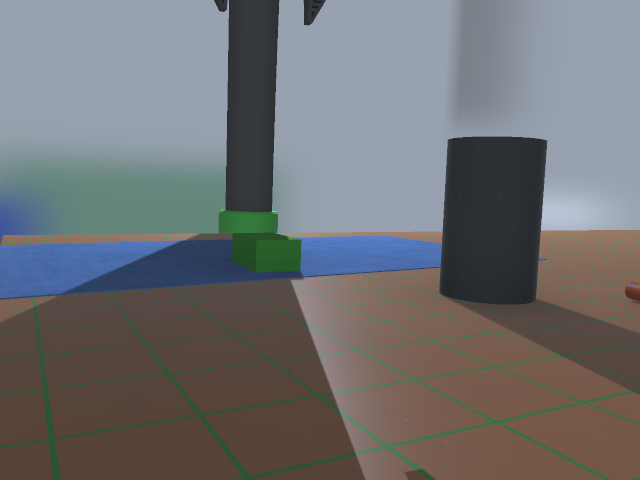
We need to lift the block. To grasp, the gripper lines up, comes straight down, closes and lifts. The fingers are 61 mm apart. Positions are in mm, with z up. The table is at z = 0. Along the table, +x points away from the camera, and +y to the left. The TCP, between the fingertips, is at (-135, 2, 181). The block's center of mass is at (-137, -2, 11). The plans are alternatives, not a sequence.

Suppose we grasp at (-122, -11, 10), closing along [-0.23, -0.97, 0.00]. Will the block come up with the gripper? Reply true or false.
false

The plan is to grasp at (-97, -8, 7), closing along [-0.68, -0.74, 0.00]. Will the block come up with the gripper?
No.

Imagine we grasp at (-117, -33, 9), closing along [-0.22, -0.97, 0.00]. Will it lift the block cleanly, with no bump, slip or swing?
No.

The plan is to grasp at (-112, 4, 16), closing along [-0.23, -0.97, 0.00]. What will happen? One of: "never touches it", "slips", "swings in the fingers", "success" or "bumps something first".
slips

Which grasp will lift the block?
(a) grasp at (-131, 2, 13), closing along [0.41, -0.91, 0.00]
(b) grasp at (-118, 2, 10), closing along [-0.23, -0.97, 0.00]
(a)

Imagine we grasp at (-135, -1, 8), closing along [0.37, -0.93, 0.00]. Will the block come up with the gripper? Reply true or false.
true
